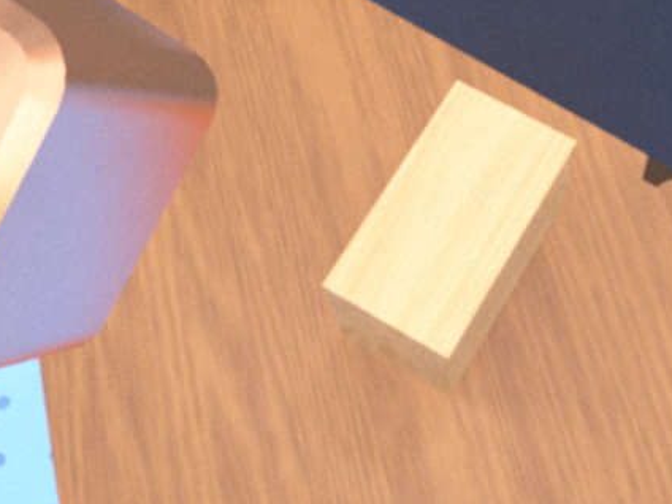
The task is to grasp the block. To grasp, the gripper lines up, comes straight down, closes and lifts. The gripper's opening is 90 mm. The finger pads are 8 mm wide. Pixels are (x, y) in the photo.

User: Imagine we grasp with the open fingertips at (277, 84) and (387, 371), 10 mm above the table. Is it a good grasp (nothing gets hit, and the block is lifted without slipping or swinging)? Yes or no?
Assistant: No
